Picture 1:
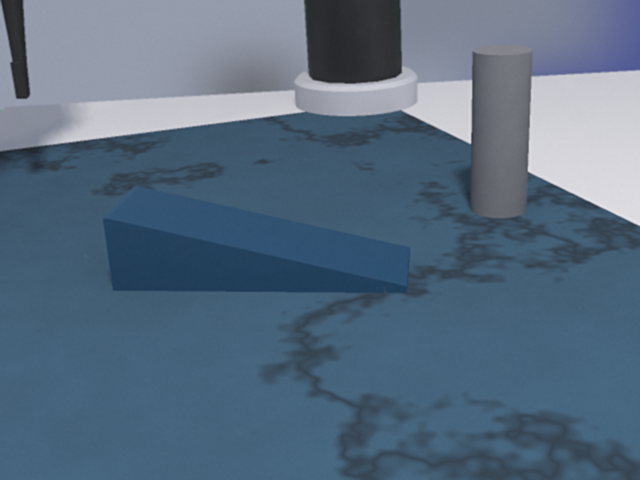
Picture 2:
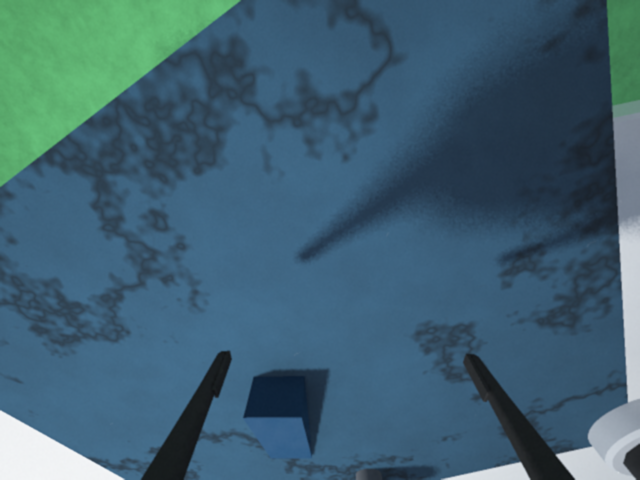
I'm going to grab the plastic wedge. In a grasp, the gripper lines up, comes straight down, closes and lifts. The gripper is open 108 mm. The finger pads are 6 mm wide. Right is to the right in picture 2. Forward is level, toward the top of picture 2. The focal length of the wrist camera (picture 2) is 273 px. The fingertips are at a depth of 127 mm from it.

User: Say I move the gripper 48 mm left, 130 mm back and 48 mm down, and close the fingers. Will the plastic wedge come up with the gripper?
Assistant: Yes

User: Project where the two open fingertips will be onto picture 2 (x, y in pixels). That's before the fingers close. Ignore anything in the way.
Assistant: (215, 412) and (343, 414)

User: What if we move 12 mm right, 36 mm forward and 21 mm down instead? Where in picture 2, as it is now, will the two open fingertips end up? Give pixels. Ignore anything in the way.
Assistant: (258, 265) and (487, 267)

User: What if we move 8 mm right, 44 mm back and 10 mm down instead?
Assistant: (261, 392) and (451, 395)

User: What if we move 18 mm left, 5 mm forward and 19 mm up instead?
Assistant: (168, 386) and (442, 389)

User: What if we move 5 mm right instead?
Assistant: (242, 354) and (474, 357)

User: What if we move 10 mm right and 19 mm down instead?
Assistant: (261, 324) and (467, 326)

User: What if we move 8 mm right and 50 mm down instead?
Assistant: (267, 288) and (440, 290)

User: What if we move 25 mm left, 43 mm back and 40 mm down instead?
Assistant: (221, 348) and (382, 350)

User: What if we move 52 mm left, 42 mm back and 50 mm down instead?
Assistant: (188, 335) and (341, 336)
